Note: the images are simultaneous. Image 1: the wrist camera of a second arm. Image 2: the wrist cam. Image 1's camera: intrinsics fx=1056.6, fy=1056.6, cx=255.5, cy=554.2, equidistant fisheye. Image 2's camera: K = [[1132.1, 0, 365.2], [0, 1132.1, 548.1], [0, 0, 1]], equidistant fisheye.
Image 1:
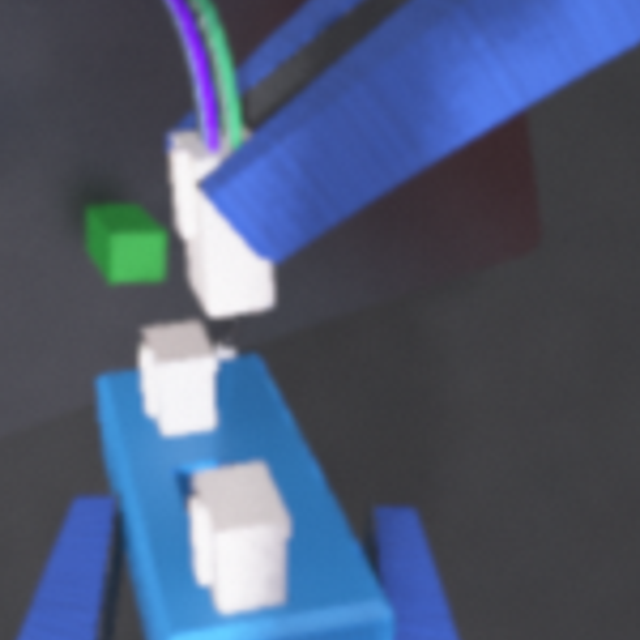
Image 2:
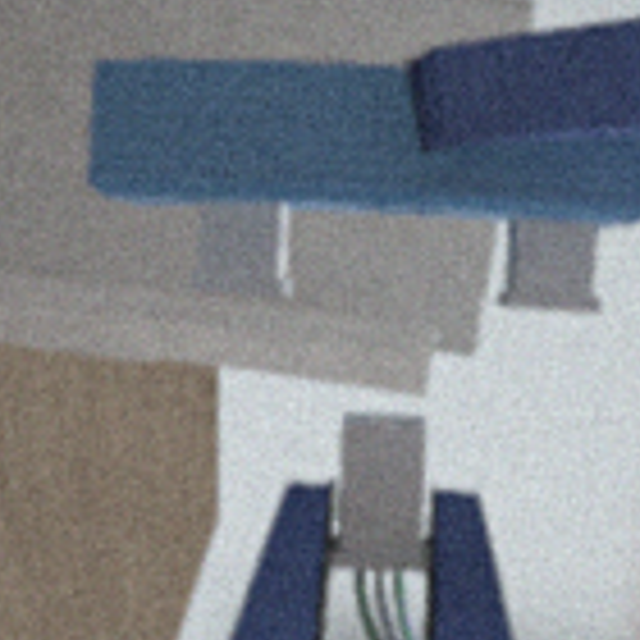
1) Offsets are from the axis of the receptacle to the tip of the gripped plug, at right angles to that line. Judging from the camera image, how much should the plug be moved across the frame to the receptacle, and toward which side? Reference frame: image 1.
3.7 mm toward the left
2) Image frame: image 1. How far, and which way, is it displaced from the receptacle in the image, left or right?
3.7 mm right
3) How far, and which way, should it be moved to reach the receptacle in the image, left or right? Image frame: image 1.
3.7 mm left
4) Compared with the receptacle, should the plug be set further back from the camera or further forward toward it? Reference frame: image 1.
Further forward
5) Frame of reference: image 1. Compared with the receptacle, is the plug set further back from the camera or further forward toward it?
Further back
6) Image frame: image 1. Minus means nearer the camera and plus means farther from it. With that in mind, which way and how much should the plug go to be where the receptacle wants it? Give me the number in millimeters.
-1.1 mm
